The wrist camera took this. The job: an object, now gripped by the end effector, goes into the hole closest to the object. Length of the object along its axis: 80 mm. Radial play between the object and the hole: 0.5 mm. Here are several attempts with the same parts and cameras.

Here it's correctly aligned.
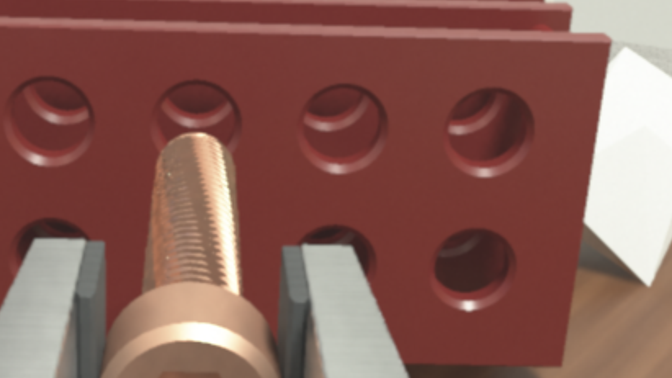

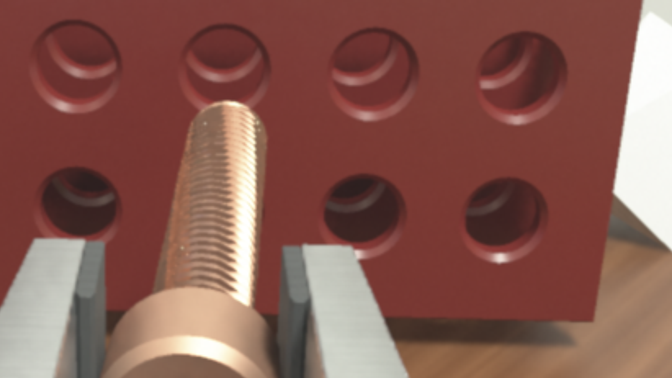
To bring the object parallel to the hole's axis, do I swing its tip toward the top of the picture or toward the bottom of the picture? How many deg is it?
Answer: Down, 6°
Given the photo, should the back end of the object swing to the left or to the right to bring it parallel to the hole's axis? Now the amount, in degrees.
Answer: Right, 4°
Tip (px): (227, 138)
